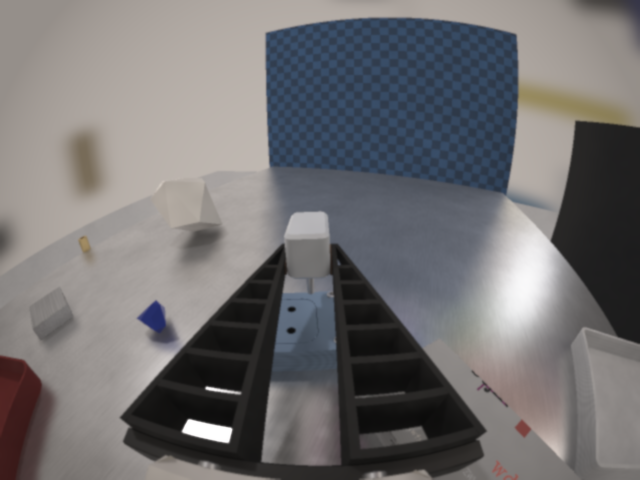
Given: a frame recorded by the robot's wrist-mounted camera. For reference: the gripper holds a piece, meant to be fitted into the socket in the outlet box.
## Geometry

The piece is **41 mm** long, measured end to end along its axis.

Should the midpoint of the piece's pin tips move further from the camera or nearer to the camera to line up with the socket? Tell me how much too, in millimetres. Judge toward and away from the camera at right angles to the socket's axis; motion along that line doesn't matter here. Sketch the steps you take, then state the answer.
Bottom at [311, 284], socket at [291, 319]
Gap along the axis ≈ 16.6 mm
Pushed straight in, it lands at [312, 304]
Its miss has a component of 14.2 px further from the camera
Scale that way ≈ 1.05 px/mm
Offset = 14.2 / 1.05 = 13.5 mm
So: 13.5 mm nearer
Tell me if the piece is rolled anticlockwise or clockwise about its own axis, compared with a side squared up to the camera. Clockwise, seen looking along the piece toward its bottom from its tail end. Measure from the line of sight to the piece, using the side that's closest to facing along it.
Clockwise
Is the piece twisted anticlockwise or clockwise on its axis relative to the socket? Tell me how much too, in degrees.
4° clockwise
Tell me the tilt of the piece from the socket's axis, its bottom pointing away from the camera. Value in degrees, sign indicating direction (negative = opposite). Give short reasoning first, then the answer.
Bottom at [311, 284]
30 mm back along its center line: [308, 239]
If it were straight, that would be at [310, 241]
The difference has a component of 1.6 px further from the camera
At about 0.8 px/mm, that's 1.6 / 0.8 = 2.0 mm
Its tail end leans asin(2.0 / 30) = 4° that way, so its bottom points nearer to the camera
So: -4
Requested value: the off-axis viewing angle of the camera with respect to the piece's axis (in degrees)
57
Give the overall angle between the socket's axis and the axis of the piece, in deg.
4
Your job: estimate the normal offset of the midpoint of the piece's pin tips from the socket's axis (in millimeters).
19.4
